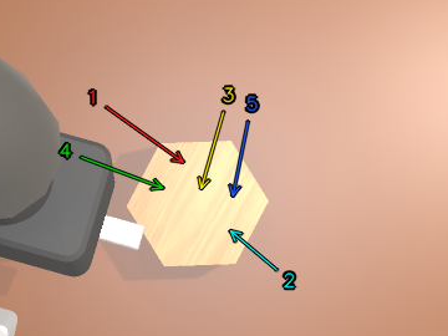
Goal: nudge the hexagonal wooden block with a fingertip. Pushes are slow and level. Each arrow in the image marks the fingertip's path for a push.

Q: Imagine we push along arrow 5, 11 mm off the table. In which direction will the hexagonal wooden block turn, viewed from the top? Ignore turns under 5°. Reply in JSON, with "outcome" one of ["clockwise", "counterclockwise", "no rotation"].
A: {"outcome": "clockwise"}
